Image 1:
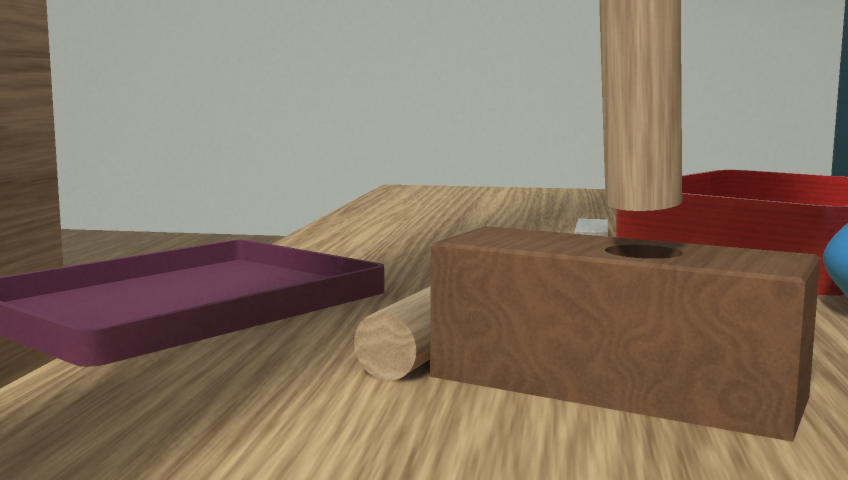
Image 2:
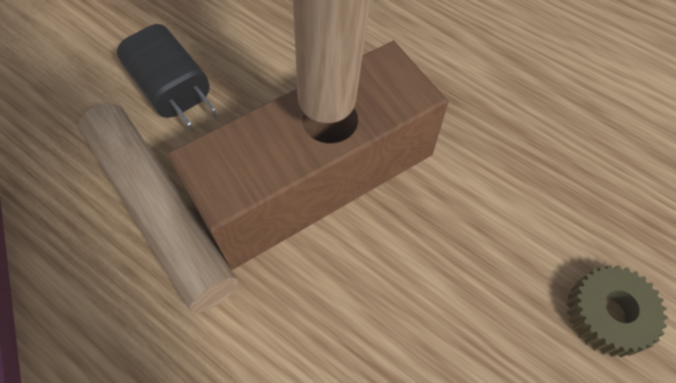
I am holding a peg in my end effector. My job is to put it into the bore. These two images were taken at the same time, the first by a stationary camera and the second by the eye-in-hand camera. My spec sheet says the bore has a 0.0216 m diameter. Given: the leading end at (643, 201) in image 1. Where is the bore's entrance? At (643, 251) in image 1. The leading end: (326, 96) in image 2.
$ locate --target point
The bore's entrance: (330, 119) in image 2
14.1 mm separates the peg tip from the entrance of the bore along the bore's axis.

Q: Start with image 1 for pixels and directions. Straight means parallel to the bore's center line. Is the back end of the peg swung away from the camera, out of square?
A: No

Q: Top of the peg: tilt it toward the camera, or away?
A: Away
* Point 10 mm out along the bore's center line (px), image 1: (645, 216)
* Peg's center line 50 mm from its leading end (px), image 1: (640, 20)
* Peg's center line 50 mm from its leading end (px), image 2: (331, 4)
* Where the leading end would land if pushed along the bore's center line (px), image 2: (327, 119)
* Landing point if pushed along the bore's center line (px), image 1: (641, 250)

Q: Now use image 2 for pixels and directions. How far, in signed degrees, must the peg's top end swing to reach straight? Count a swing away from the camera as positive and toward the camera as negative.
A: +7°

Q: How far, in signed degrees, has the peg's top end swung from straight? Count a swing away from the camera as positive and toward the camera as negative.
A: -7°
